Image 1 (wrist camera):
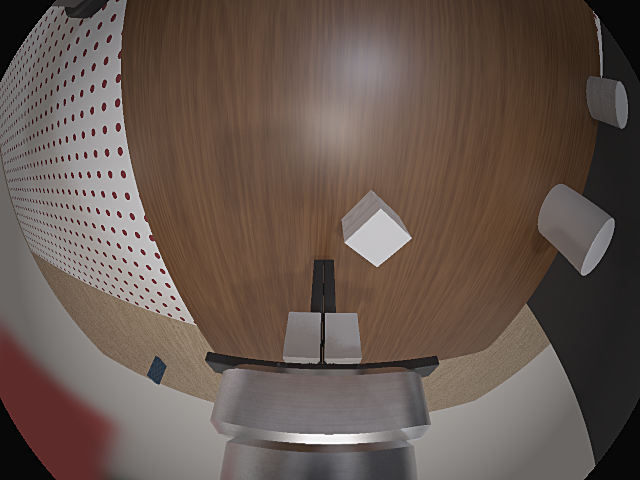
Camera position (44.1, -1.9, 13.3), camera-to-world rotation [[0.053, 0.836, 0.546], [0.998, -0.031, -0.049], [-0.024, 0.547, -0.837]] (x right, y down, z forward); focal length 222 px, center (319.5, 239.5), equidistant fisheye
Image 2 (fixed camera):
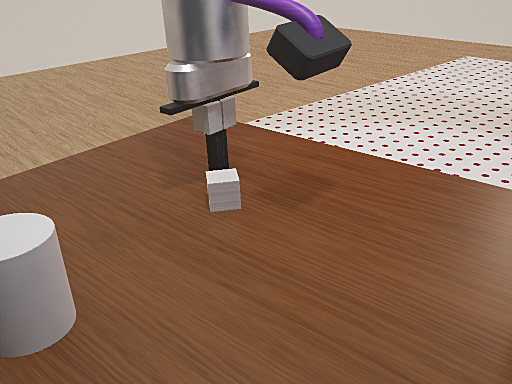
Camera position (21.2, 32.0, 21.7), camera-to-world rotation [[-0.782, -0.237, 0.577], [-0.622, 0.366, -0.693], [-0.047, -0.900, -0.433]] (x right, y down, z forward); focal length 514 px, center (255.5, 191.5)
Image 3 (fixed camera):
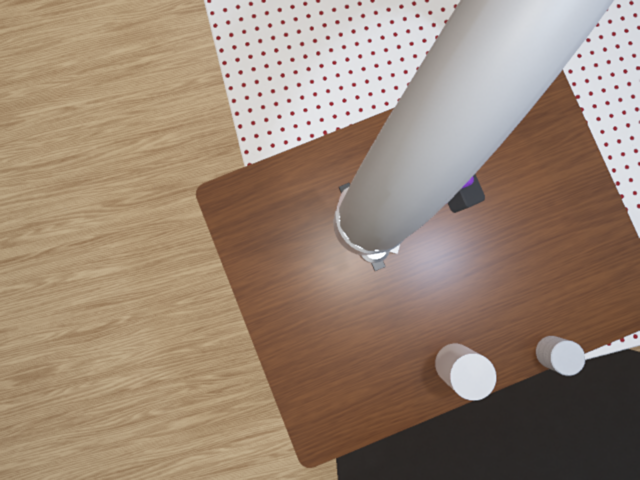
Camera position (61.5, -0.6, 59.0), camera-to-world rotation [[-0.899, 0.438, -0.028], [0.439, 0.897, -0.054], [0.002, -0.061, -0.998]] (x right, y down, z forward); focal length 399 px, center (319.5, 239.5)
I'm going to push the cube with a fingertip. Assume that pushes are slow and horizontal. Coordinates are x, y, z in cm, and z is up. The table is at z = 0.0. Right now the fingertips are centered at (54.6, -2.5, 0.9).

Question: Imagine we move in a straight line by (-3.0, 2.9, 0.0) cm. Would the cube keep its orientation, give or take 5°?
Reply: Yes
